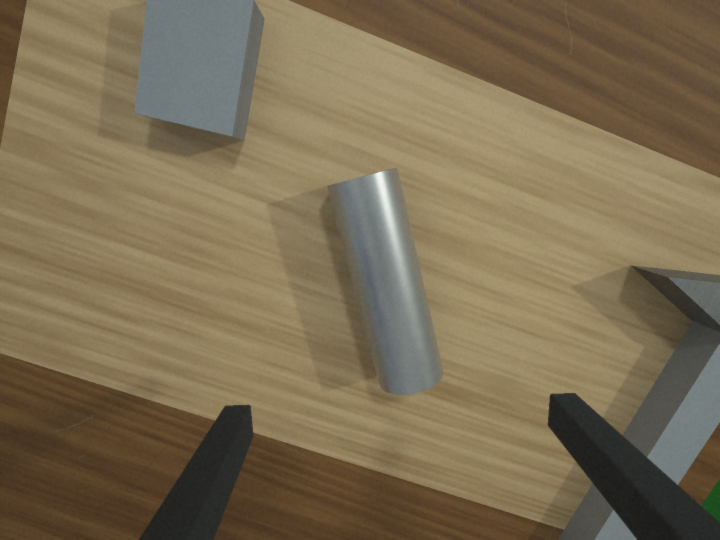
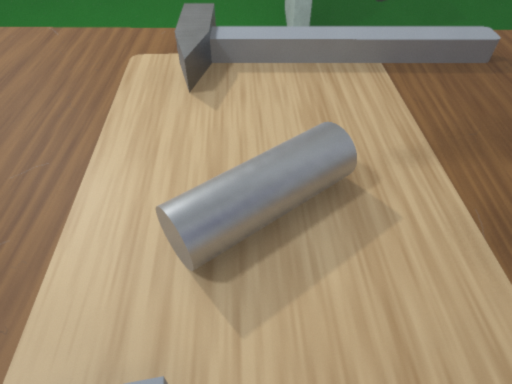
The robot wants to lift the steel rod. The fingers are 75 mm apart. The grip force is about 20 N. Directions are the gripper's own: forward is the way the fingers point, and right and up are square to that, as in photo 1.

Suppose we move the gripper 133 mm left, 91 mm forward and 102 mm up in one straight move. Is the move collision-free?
Yes.

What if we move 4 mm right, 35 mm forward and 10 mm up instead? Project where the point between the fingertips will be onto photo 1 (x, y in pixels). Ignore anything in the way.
(401, 328)

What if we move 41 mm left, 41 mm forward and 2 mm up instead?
(268, 350)

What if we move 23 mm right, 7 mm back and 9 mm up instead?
(503, 393)

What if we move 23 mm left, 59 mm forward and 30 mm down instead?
(329, 404)

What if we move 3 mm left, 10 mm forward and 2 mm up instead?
(385, 390)

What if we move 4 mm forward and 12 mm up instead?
(398, 366)

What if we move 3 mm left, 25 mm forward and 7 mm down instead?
(384, 392)
